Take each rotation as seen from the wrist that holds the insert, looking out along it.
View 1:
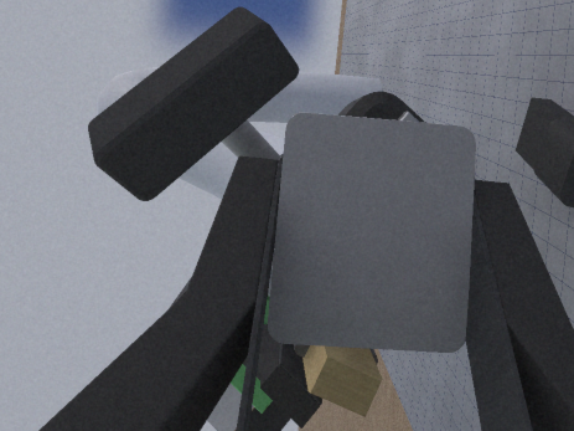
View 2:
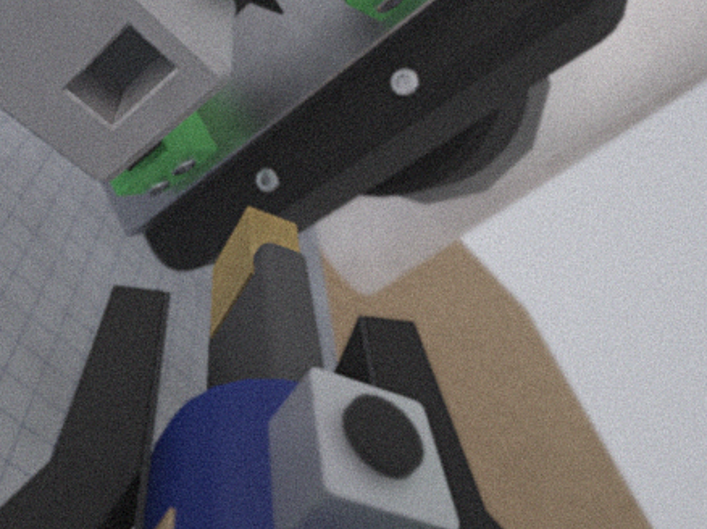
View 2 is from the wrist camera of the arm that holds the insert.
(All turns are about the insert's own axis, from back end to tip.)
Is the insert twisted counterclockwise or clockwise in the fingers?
clockwise
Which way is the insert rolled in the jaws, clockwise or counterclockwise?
clockwise
